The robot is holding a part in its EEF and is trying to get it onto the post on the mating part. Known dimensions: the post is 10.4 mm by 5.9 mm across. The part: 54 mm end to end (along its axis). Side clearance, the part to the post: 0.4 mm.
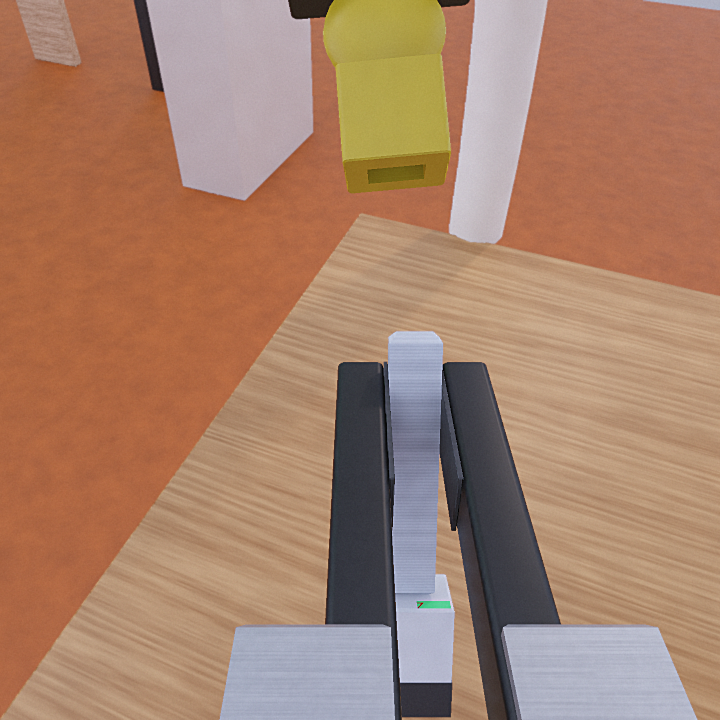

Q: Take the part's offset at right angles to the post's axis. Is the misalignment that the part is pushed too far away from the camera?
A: Yes
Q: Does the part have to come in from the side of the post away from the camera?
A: Yes
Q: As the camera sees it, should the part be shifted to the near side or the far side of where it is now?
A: the near side
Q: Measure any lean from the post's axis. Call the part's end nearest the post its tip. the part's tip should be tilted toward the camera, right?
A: no
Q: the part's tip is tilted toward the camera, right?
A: yes
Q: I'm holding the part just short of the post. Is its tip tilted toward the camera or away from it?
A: Toward the camera.
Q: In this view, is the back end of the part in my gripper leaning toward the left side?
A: Yes
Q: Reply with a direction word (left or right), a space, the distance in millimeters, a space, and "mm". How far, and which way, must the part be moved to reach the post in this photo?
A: right 4 mm
